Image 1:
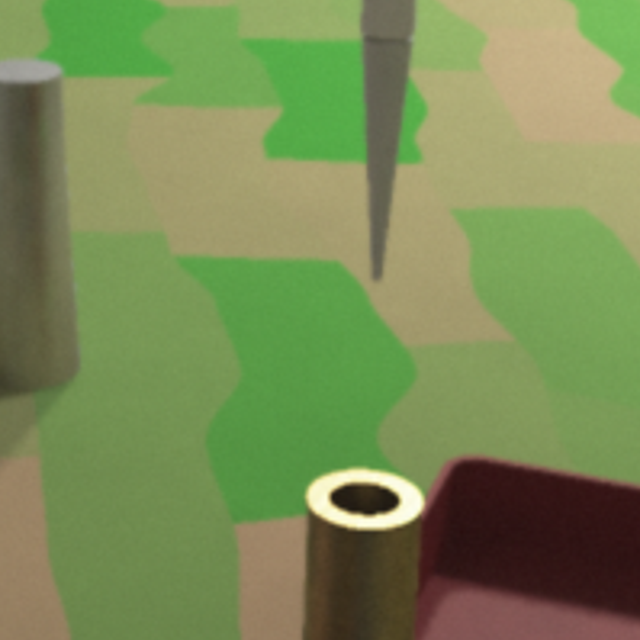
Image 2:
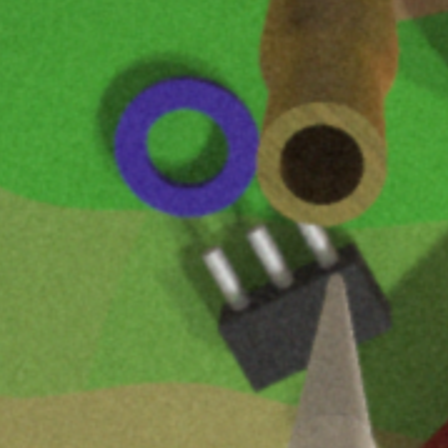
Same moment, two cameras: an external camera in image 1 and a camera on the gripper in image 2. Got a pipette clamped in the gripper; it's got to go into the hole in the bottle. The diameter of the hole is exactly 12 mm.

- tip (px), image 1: [376, 279]
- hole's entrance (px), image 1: [364, 498]
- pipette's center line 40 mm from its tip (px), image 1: [387, 33]
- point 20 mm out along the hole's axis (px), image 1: [369, 386]
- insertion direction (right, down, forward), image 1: [-0.01, 0.95, 0.32]
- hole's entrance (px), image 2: [321, 165]
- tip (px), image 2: [336, 280]
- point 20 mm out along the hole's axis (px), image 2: [318, 216]
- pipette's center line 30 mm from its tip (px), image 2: [332, 401]
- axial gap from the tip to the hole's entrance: 37 mm
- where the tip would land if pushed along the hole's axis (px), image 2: [339, 175]
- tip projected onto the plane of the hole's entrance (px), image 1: [366, 490]
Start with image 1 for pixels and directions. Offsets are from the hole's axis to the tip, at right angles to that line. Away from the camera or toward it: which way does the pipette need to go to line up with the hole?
toward
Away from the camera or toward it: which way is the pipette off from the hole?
away
